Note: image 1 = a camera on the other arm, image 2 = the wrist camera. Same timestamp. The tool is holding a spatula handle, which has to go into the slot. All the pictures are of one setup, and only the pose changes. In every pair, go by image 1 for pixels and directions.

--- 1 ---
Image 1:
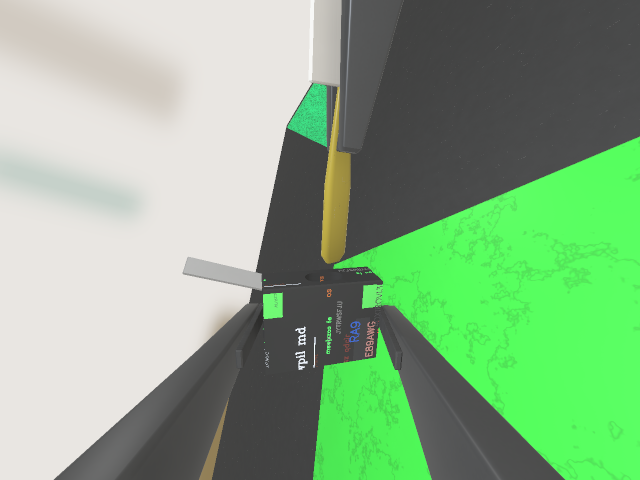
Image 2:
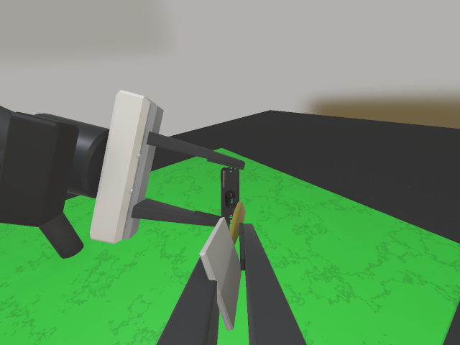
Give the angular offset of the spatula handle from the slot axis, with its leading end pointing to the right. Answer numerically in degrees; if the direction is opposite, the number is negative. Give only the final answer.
-1.3
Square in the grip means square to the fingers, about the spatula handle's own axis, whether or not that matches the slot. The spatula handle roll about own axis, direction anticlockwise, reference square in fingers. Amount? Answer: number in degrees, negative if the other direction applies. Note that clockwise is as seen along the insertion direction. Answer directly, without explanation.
18.8
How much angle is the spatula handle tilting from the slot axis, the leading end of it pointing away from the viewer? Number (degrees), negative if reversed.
6.2
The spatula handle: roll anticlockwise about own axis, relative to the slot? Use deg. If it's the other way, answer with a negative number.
18.8
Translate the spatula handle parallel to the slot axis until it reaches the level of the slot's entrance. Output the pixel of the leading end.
(332, 266)

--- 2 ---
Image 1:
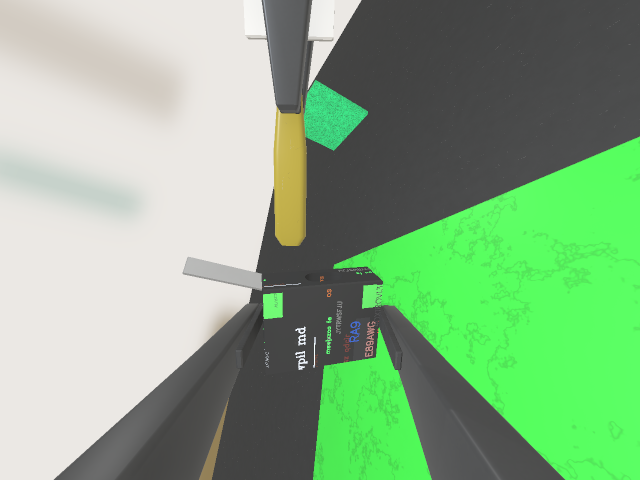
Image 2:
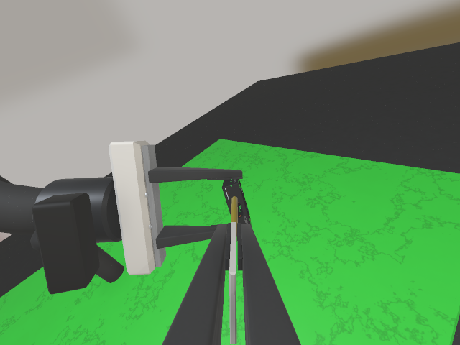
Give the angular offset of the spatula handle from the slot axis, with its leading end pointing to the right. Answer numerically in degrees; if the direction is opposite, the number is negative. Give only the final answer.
0.0
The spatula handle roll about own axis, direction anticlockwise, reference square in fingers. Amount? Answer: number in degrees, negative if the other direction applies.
0.0
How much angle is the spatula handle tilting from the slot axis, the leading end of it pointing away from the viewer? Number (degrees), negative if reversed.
0.0
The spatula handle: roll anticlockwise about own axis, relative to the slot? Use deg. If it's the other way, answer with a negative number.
-16.0
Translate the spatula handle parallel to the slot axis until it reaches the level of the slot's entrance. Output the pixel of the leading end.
(290, 277)

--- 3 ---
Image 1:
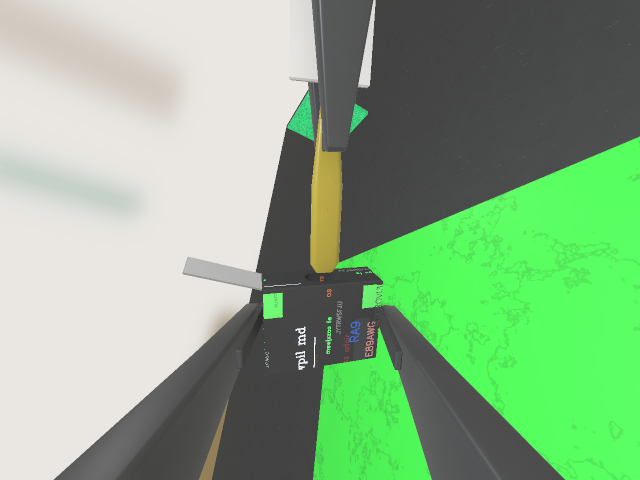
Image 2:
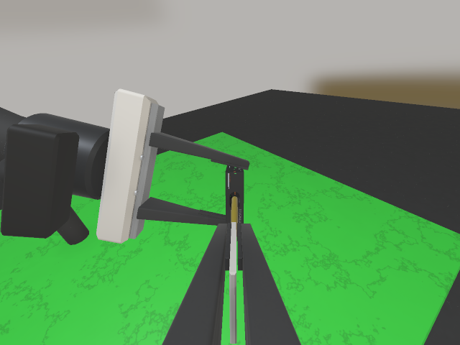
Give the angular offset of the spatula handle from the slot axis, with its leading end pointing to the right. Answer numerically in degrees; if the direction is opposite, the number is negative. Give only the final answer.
0.0
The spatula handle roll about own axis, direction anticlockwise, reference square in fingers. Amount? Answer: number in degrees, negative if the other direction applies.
0.0
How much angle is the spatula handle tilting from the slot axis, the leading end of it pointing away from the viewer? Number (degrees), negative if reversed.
0.0
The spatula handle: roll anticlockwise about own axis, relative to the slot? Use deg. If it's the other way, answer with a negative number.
0.0
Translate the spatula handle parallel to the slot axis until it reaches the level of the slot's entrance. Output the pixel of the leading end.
(324, 276)

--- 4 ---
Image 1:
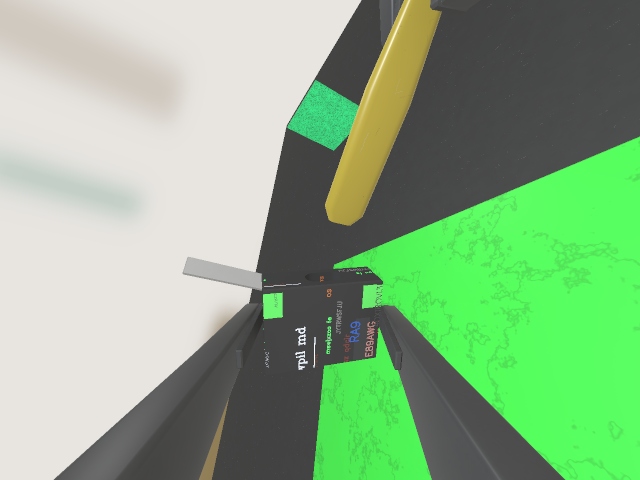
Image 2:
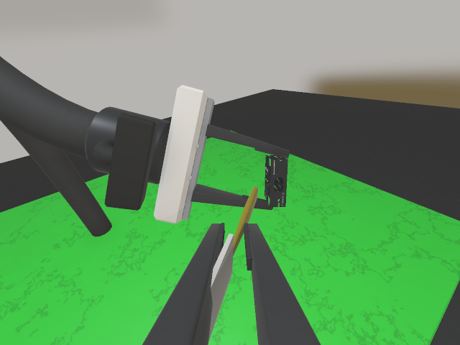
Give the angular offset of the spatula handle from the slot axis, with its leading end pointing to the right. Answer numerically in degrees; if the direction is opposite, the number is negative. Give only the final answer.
-16.7
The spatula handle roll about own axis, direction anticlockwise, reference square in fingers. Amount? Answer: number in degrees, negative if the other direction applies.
-2.0
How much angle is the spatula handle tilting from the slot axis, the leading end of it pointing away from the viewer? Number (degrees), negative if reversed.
12.4
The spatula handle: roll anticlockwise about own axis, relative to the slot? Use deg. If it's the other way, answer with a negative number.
-3.9
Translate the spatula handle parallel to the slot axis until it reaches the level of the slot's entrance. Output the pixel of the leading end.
(335, 308)

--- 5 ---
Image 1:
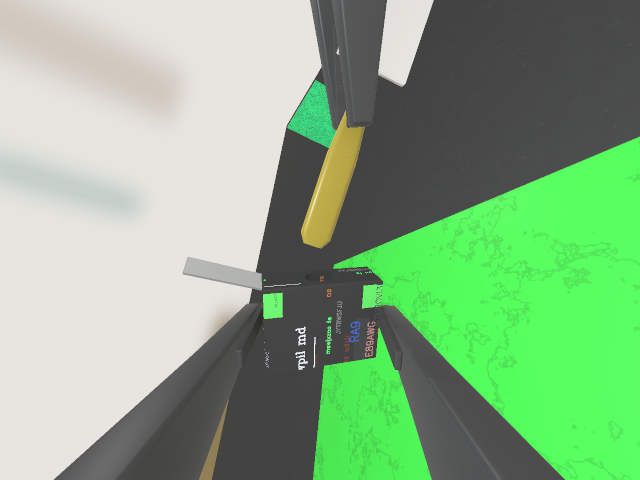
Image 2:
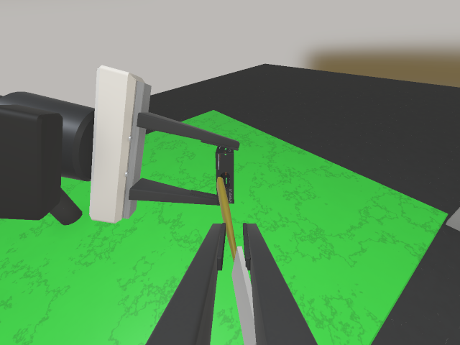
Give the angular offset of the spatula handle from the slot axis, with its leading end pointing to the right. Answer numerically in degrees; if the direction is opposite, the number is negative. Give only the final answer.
-17.1
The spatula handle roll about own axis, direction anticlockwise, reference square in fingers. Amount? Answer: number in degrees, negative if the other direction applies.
-6.6
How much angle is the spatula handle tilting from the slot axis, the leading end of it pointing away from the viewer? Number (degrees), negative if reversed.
-14.4
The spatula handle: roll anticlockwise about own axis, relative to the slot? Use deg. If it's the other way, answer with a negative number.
-4.0
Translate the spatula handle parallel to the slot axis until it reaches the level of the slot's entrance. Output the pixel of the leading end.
(311, 282)

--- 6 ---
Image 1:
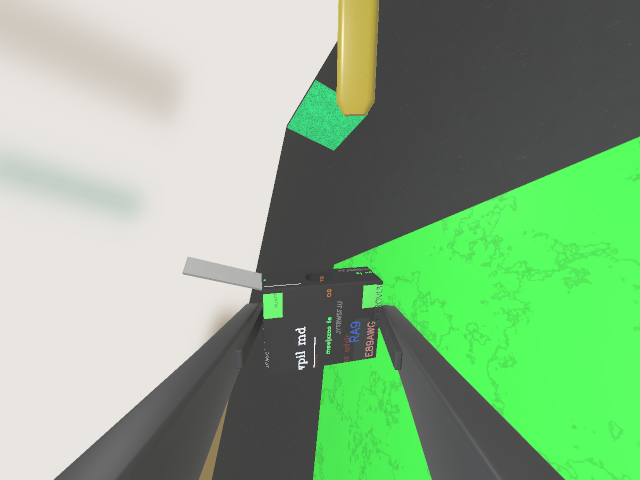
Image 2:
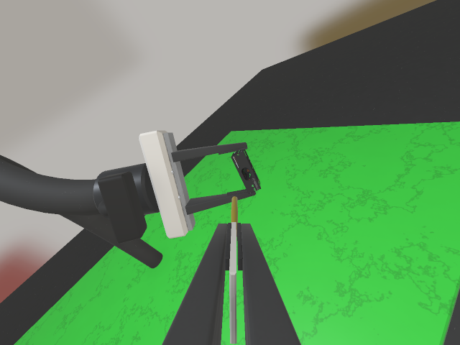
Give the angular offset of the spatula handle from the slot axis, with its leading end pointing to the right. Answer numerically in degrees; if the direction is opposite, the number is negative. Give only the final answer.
1.3
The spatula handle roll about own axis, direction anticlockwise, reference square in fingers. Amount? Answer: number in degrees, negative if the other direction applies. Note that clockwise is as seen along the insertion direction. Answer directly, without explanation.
0.0
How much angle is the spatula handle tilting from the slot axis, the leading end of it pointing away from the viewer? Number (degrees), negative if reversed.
-3.7
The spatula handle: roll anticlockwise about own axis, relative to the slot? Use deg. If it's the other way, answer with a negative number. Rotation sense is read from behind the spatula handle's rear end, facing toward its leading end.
-25.1
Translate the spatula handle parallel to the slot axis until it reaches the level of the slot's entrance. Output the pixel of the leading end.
(345, 289)
